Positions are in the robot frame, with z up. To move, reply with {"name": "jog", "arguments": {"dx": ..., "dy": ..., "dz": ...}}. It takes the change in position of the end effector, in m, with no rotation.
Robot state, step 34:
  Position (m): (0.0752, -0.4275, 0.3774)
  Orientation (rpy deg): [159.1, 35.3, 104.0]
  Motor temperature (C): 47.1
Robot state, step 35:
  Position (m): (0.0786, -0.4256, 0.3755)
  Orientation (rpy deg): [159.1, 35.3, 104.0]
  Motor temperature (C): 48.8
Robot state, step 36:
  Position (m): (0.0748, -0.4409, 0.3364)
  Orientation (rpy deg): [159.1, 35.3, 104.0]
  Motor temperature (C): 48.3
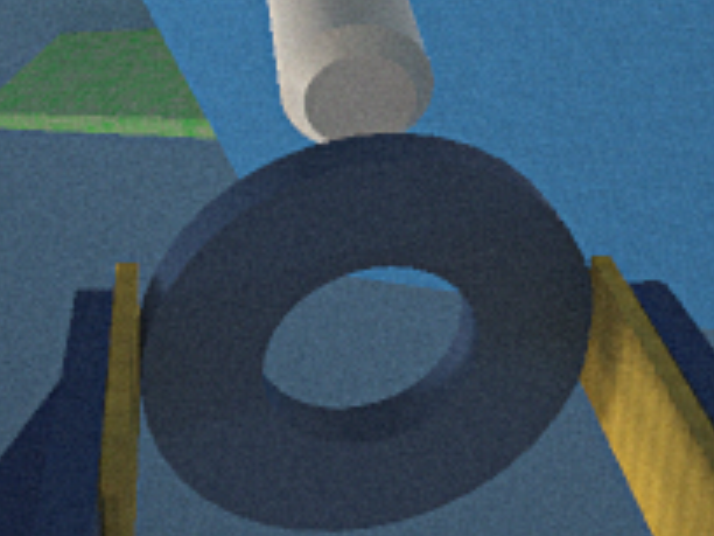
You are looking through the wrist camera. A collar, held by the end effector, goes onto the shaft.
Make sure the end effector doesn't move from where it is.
{"name": "jog", "arguments": {"dx": 0.0000, "dy": 0.0000, "dz": 0.0000}}
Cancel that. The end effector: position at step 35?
(0.0786, -0.4256, 0.3755)
